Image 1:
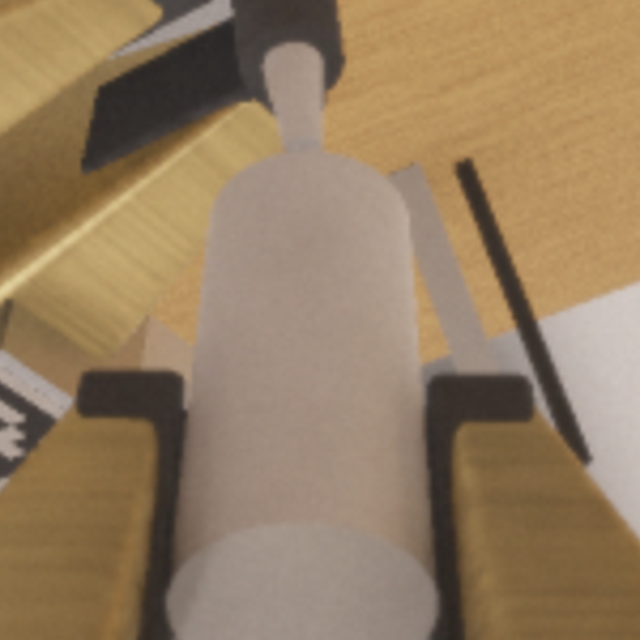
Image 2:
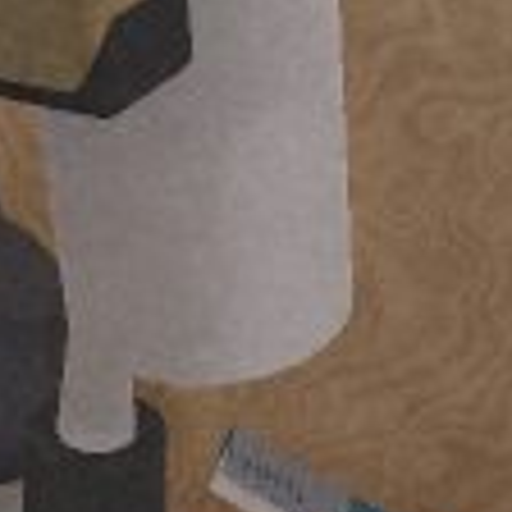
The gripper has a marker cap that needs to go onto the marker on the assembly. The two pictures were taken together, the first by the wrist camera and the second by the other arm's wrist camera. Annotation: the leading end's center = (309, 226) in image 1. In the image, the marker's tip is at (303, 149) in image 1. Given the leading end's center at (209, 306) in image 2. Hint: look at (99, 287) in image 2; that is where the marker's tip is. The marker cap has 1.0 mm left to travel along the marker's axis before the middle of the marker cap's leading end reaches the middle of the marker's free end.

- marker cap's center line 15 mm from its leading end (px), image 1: (306, 397)
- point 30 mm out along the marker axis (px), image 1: (359, 572)
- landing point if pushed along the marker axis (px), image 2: (208, 323)
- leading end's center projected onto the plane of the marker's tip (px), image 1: (307, 215)
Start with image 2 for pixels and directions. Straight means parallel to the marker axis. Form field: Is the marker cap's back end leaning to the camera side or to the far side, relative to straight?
The back end leans 2.5° to the camera side.
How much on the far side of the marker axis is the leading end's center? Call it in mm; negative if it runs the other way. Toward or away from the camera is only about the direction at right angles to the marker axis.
-3
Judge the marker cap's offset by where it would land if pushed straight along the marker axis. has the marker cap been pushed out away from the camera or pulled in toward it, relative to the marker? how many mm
pulled in toward the camera, 3 mm
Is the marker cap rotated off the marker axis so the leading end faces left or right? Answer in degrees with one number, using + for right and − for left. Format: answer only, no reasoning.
7.5
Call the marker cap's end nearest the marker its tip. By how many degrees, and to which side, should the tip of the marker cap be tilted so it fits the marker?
7.5° to the left
